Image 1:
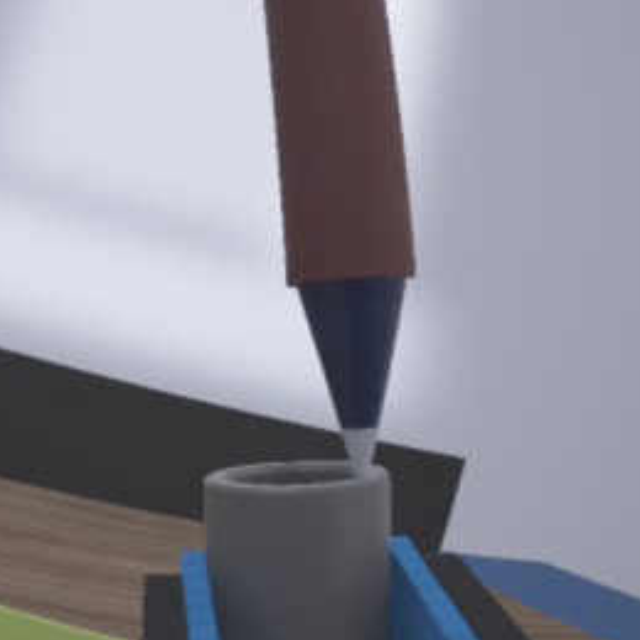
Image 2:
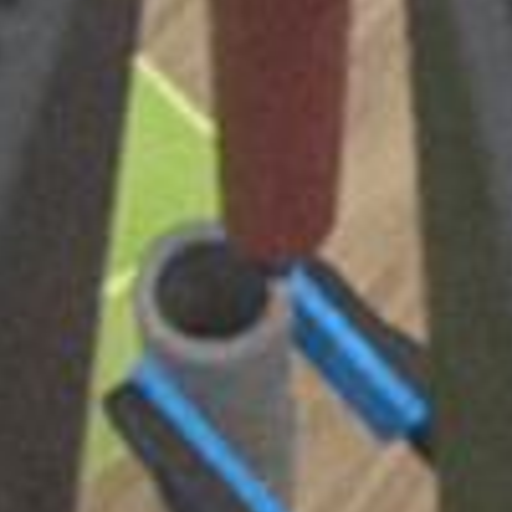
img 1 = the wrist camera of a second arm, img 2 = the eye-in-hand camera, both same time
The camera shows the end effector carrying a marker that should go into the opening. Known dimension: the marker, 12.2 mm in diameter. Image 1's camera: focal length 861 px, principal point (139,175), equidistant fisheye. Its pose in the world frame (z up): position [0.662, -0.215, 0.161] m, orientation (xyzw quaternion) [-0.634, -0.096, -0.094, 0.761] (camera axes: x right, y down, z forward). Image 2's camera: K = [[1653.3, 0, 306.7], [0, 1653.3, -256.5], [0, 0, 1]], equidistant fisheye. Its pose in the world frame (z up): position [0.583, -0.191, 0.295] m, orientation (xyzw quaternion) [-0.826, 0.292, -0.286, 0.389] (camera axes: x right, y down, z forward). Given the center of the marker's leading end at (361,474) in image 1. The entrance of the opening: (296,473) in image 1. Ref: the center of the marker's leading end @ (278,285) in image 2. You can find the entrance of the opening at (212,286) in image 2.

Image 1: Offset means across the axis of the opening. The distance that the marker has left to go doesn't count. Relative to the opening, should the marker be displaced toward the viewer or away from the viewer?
Away from the viewer
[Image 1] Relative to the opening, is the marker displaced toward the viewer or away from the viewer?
Toward the viewer
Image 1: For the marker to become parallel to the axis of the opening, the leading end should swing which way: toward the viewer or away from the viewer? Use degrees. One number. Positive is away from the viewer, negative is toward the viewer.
-1
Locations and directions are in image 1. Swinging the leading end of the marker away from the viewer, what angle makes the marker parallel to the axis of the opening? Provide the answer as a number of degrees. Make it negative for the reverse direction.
-1
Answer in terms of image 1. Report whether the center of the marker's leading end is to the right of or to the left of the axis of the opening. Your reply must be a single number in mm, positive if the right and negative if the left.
6.2
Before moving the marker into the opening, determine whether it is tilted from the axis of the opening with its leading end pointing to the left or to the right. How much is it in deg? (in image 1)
1° right
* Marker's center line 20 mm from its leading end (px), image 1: (349,260)
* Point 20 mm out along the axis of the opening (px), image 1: (290,269)
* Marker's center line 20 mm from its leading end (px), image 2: (278,199)
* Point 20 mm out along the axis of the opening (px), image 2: (208,196)
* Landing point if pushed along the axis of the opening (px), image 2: (278,286)
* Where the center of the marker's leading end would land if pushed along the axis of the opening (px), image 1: (361,476)
